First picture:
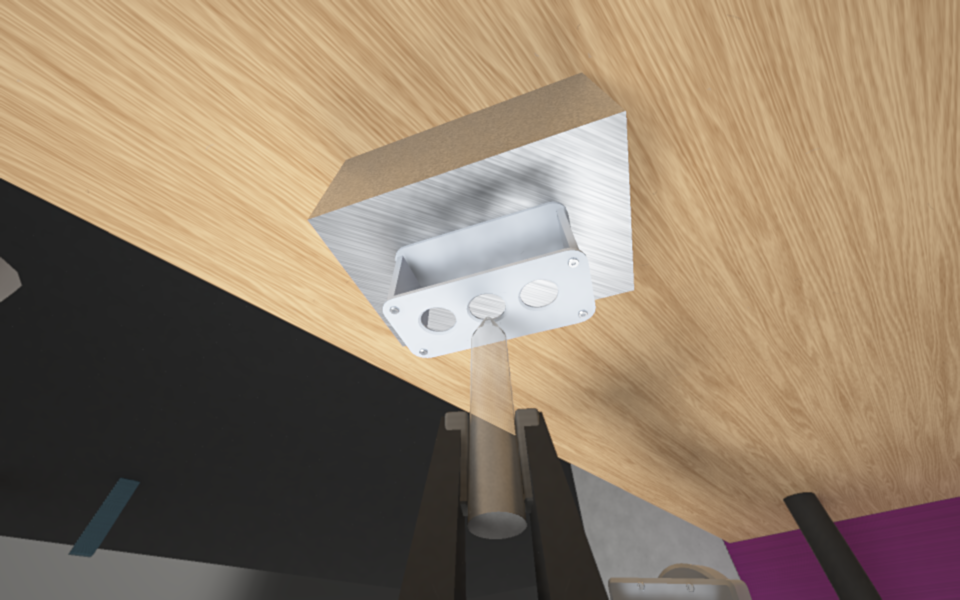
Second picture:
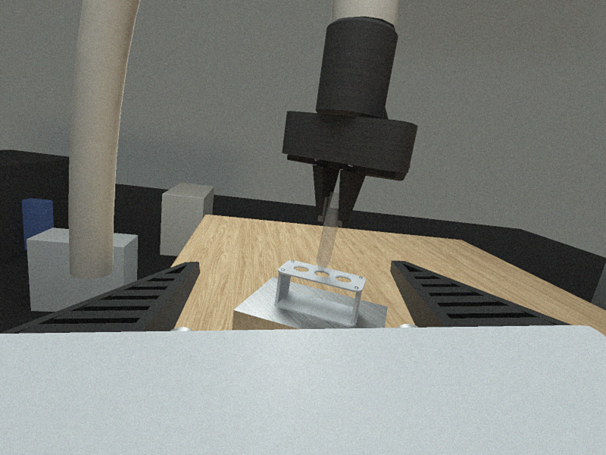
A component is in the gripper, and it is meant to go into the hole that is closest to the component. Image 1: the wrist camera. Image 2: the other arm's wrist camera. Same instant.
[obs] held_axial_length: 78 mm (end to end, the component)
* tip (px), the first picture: (488, 319)
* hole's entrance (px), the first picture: (487, 309)
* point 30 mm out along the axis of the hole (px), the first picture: (491, 368)
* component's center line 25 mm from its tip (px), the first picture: (489, 362)
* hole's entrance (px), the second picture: (322, 273)
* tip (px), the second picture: (320, 272)
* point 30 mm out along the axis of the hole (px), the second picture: (326, 244)
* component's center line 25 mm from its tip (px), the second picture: (326, 247)
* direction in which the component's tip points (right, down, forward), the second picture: [-0.21, 0.97, 0.10]
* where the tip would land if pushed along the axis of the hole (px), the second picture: (320, 274)
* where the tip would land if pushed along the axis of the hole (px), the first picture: (487, 315)
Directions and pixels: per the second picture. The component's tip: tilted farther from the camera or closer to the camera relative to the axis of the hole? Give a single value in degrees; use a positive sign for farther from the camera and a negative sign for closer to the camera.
-8
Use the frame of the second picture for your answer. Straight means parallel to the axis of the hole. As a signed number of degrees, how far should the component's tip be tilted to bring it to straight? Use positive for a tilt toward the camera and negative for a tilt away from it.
-8°
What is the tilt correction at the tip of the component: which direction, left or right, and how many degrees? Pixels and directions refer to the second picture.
Right, 3°
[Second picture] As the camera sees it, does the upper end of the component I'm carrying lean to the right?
Yes
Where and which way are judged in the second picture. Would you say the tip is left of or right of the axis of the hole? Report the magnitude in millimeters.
1.7 mm left
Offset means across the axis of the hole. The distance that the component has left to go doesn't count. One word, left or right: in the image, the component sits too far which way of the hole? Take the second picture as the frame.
left
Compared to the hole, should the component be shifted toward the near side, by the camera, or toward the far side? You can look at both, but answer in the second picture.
Toward the far side, 3.2 mm.
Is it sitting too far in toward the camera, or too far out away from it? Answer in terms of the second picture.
Too far in toward the camera
